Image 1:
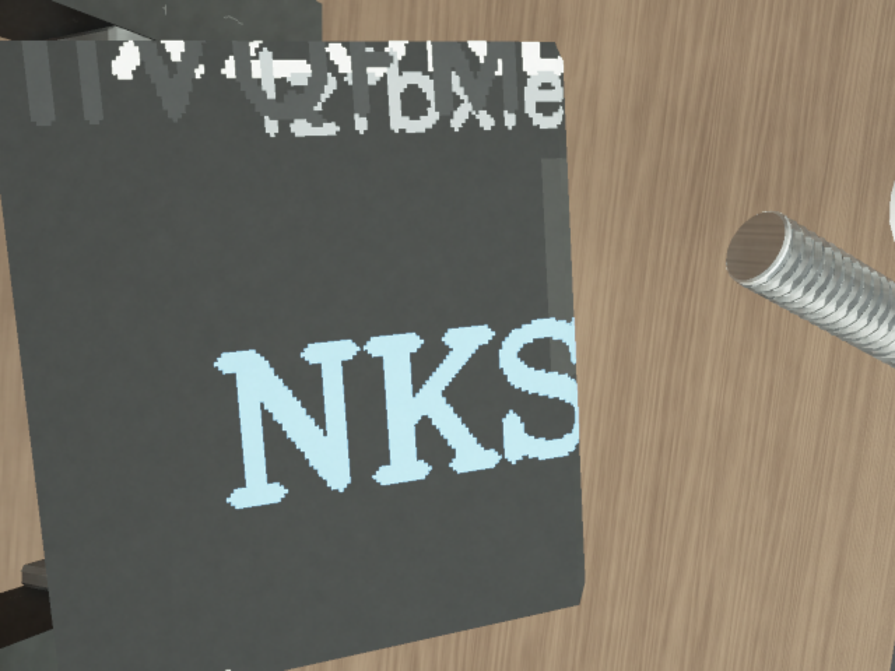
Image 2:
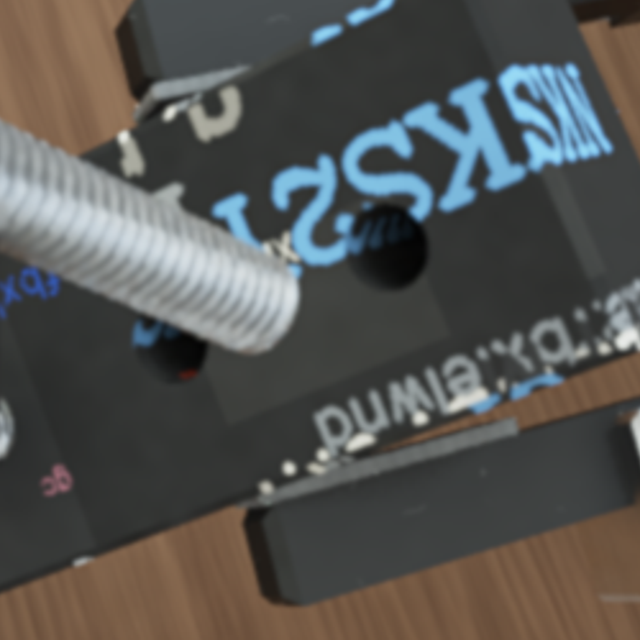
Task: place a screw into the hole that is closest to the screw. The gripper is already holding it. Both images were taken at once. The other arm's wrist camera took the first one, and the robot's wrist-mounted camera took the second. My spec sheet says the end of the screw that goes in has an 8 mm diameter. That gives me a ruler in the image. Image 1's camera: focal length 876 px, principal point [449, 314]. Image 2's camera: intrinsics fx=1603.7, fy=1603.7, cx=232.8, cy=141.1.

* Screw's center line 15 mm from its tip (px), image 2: [129, 246]
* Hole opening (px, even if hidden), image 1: [487, 285]
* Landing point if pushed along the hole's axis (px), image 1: [483, 269]
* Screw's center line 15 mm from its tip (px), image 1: [855, 303]
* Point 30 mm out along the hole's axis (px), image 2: [248, 288]
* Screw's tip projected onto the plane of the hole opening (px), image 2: [387, 264]
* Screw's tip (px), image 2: [259, 305]
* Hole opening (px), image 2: [386, 247]
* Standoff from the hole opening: 28 mm
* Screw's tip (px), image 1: [754, 245]
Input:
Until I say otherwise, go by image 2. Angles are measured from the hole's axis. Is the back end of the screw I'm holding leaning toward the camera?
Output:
No.
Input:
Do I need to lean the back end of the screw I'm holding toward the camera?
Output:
Yes.
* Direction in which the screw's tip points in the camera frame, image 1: [-0.84, -0.37, -0.40]
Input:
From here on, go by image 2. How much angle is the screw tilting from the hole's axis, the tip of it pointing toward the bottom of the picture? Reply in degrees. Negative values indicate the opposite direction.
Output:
27
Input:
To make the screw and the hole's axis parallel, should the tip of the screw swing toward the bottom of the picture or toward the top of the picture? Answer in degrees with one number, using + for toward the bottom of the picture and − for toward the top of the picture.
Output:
-27
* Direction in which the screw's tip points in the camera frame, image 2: [0.62, 0.35, 0.70]
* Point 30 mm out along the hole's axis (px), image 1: [774, 259]
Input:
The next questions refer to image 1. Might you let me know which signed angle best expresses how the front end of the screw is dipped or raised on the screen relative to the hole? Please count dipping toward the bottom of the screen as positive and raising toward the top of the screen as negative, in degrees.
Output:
-27°
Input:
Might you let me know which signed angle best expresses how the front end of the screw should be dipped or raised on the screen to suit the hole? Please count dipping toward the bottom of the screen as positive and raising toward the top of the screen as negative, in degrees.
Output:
+27°
